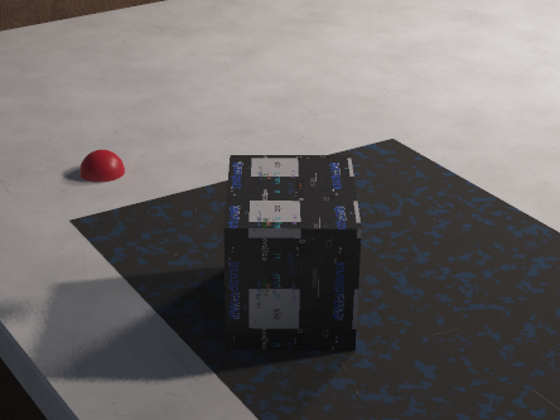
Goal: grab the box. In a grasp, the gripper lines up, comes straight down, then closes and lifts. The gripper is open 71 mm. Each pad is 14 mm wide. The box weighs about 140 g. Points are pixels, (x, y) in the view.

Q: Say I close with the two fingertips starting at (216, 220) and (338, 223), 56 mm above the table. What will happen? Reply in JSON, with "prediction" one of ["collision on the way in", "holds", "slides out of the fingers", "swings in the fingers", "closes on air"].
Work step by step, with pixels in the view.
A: Way in: a finger hits the box at (341, 186).
Answer: {"prediction": "collision on the way in"}
